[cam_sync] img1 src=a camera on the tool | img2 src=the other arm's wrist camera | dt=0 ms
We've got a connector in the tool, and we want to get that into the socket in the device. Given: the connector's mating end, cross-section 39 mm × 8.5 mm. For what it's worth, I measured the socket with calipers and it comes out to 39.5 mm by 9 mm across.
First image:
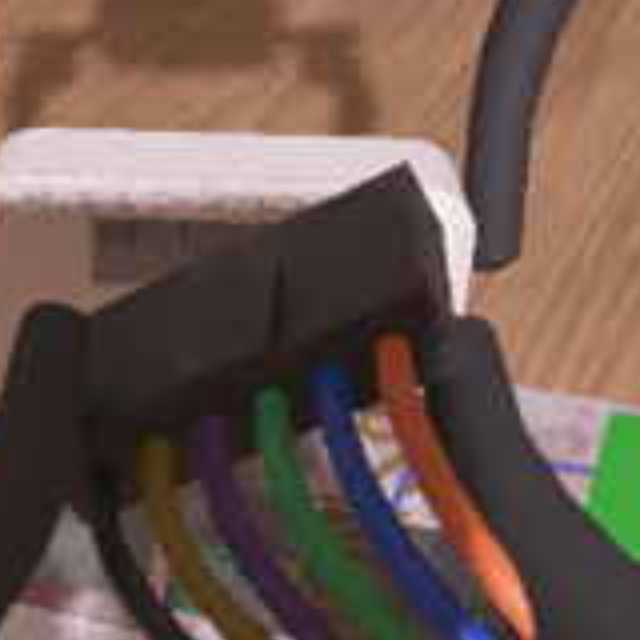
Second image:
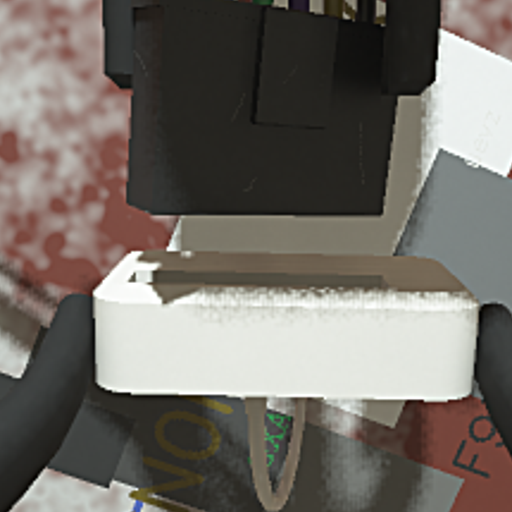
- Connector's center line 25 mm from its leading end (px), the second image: (278, 31)
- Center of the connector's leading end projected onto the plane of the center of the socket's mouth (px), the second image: (259, 285)
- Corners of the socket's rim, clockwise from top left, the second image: (135, 269), (382, 275), (390, 288), (126, 282)
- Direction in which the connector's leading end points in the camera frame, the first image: [0.10, -0.51, 0.86]
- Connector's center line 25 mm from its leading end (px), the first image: (245, 398)
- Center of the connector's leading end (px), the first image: (260, 269)
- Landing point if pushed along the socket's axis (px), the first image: (259, 222)
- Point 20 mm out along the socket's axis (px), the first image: (261, 347)
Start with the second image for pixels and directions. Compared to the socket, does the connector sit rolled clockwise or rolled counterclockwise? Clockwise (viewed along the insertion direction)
Counterclockwise
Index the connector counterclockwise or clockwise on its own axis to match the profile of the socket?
Clockwise
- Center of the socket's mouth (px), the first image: (258, 256)
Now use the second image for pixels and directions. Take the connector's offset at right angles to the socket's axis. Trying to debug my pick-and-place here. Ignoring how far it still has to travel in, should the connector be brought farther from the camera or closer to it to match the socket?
Farther
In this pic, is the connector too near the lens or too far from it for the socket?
Too near
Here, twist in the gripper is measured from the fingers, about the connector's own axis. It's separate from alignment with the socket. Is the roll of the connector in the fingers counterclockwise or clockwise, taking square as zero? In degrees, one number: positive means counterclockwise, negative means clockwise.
32
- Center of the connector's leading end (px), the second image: (261, 211)
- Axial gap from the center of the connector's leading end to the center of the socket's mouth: 11.1 mm
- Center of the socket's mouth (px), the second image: (258, 278)
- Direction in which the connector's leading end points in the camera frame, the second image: [-0.09, 0.97, 0.24]
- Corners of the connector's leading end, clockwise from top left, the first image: (89, 310), (407, 158), (443, 224), (129, 367)
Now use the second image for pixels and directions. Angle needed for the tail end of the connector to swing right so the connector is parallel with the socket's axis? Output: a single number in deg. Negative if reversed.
-4
